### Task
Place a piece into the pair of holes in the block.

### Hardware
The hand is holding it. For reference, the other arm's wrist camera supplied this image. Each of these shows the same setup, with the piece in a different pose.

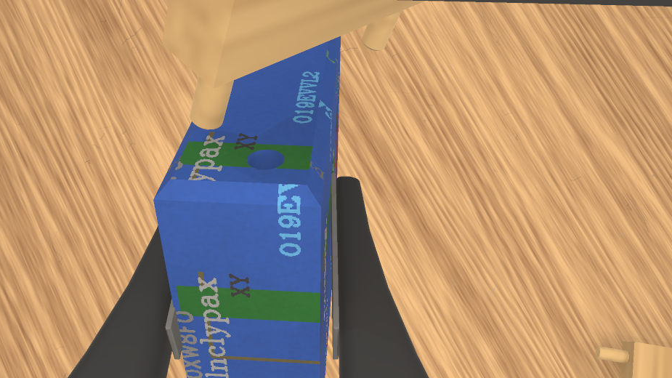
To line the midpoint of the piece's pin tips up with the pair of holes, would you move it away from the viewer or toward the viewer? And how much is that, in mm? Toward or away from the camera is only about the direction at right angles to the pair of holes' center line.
1.5 mm toward
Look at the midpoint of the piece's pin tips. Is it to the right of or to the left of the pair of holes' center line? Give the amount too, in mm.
2.8 mm right
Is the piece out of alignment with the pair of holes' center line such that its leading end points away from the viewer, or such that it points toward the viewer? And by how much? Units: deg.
12° away
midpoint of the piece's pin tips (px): (300, 77)

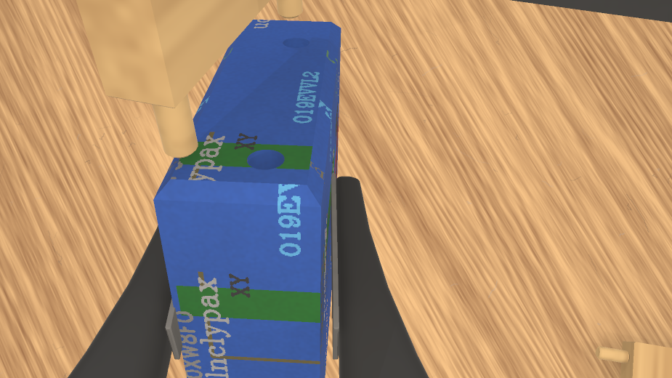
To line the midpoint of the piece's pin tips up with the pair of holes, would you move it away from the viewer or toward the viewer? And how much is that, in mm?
1.0 mm toward
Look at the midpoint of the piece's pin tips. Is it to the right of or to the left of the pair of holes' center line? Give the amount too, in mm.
6.2 mm left
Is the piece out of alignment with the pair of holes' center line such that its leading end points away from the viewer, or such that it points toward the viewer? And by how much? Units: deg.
7° away
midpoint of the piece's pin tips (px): (243, 72)

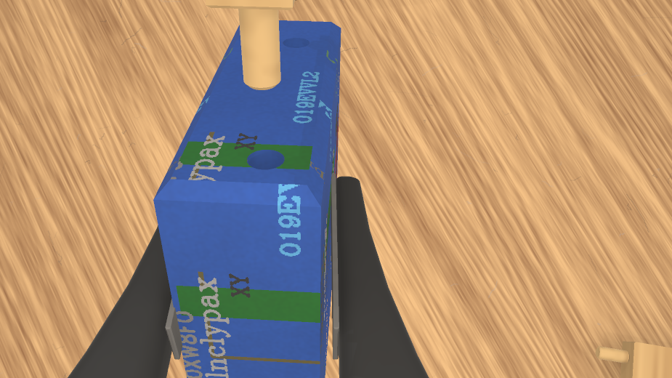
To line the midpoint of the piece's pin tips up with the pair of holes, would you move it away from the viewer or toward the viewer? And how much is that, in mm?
0.1 mm toward
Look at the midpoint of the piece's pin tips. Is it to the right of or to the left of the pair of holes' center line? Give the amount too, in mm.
0.1 mm right
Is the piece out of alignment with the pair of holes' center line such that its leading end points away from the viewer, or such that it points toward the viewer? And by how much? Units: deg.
0°
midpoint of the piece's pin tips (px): (282, 25)

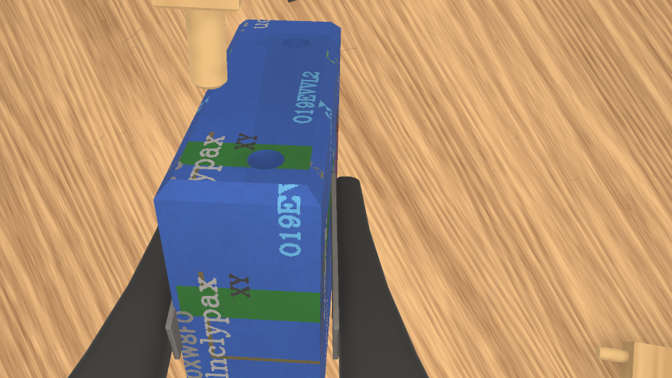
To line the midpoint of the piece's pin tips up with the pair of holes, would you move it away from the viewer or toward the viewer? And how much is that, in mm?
2.0 mm toward
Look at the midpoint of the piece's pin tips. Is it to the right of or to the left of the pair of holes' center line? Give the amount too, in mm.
8.2 mm left
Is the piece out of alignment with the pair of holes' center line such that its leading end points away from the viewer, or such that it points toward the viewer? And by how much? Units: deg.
0°
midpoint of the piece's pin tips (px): (227, 24)

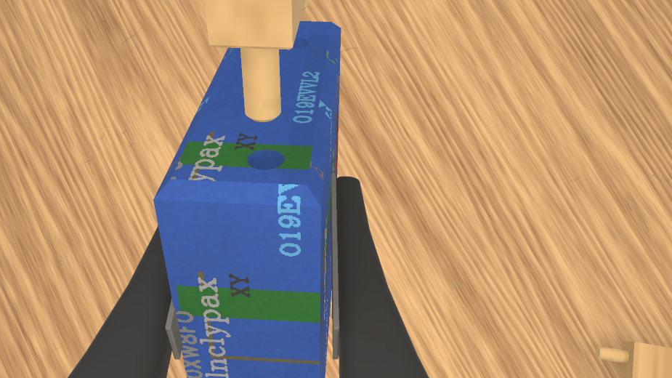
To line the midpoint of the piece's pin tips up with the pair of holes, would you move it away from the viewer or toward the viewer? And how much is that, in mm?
0.0 mm
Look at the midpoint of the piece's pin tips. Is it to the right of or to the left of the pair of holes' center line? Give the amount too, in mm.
0.0 mm
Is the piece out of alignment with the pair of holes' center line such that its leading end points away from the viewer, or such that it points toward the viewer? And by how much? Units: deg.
0°
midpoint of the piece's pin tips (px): (282, 52)

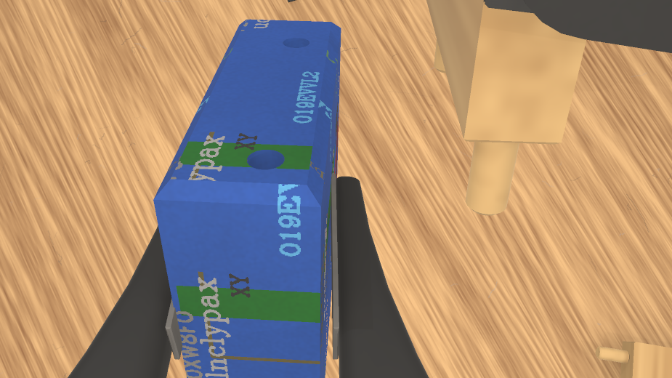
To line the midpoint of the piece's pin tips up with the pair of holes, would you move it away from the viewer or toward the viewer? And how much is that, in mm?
11.6 mm away
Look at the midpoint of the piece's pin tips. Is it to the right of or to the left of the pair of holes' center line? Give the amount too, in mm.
27.5 mm right
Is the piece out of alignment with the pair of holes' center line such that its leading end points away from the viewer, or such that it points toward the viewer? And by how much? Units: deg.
2° toward
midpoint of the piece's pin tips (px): (462, 124)

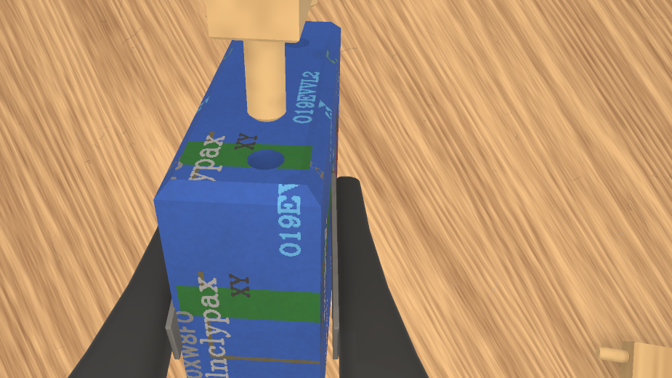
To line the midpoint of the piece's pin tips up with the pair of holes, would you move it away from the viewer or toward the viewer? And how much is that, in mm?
4.7 mm away
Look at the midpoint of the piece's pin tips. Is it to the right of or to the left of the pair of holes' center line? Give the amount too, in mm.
1.1 mm right
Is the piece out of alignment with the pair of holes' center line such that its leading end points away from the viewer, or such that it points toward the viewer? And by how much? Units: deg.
1° toward
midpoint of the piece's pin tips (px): (289, 49)

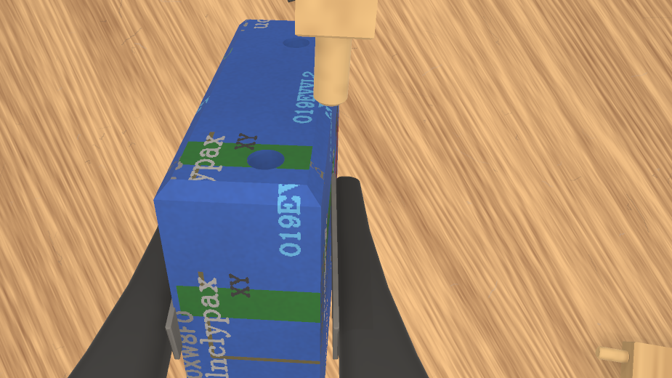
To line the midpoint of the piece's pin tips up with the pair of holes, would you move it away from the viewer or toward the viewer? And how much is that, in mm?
5.1 mm toward
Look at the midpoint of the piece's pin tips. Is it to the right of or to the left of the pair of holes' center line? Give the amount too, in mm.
8.0 mm right
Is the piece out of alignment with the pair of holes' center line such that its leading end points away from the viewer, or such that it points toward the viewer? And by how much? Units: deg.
2° away
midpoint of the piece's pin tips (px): (331, 37)
